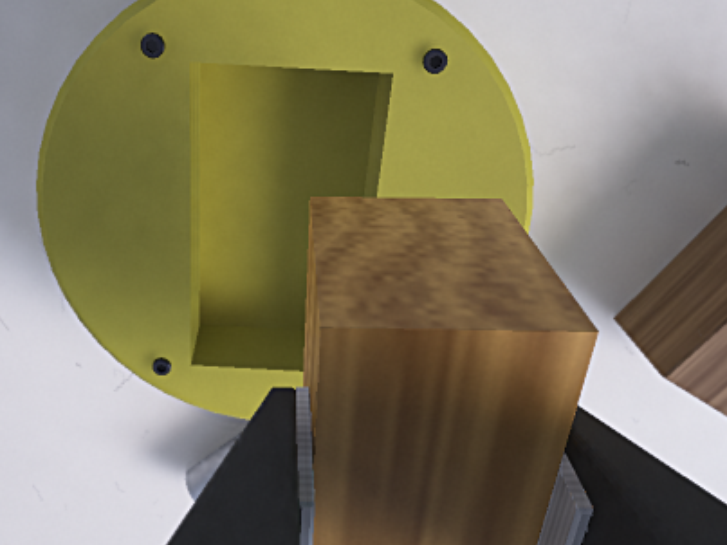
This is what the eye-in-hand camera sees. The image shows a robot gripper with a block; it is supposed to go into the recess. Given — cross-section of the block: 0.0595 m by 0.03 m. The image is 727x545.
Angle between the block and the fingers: 0.0°
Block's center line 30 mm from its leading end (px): [415, 476]
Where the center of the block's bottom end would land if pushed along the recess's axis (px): [371, 283]
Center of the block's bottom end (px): [388, 354]
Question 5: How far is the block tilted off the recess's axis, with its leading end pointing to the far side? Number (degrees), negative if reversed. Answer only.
-1.4
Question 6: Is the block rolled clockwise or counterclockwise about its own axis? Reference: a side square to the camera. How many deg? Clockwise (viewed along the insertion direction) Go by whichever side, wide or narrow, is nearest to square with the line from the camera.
Clockwise, 15.5°
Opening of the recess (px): [280, 235]
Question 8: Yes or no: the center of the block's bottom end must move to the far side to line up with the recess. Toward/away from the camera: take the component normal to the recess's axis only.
No
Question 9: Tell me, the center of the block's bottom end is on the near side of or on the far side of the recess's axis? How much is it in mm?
Far side, 13.7 mm
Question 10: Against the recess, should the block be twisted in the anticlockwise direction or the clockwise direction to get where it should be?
clockwise
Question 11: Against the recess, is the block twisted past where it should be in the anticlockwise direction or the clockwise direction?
anticlockwise
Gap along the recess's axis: 27.4 mm
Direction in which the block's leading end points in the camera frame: [0.03, -0.50, 0.87]
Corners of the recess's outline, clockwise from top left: [189, 62], [393, 73], [353, 374], [190, 365]
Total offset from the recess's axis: 22.4 mm
